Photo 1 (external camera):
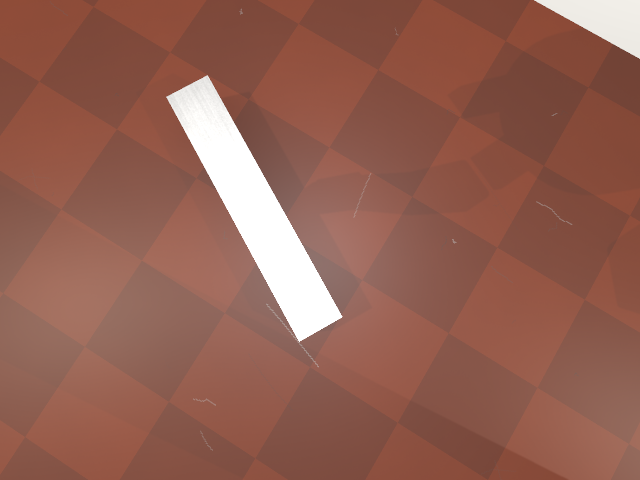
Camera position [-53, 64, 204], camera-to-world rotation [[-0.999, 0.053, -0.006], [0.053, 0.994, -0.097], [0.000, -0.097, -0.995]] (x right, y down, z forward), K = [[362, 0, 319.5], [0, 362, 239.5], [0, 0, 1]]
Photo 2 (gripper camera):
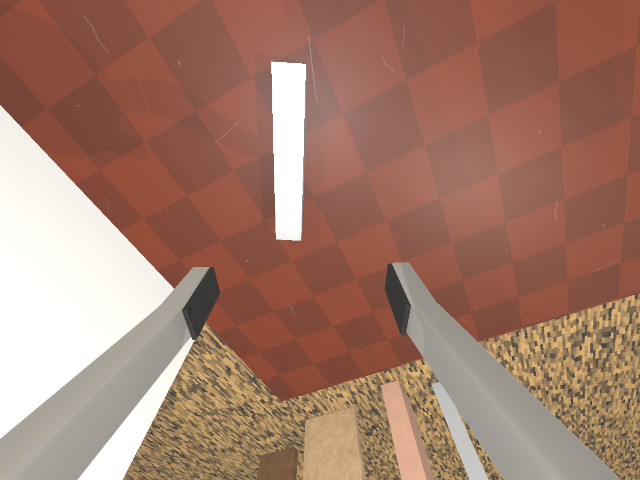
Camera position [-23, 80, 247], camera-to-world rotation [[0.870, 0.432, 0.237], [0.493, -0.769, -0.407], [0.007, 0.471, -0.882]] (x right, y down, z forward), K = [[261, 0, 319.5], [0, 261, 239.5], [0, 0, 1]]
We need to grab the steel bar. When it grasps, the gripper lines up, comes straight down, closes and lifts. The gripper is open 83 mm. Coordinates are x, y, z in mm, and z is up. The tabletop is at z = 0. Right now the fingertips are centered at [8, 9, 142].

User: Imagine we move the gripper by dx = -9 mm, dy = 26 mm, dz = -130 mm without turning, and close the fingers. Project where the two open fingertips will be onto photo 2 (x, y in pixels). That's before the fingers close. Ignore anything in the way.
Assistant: [266, 166] and [360, 164]

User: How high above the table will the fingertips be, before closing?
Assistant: 12 mm

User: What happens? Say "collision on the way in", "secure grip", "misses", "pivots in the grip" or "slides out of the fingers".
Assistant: secure grip

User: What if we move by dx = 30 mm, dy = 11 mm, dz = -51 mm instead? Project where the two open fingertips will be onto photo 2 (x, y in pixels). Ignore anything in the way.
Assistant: [291, 239] and [414, 237]

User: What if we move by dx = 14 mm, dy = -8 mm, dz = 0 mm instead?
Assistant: [238, 302] and [398, 299]

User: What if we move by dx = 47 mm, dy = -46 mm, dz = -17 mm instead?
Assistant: [271, 342] and [396, 339]

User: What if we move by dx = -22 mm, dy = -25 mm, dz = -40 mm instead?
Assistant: [192, 256] and [320, 253]

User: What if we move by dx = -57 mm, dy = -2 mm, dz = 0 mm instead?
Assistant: [93, 232] and [279, 228]

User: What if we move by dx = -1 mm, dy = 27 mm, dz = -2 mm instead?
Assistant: [236, 234] and [418, 230]

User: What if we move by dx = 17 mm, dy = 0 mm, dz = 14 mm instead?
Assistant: [241, 313] and [422, 309]

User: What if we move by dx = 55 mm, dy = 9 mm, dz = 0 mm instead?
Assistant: [322, 309] and [479, 305]
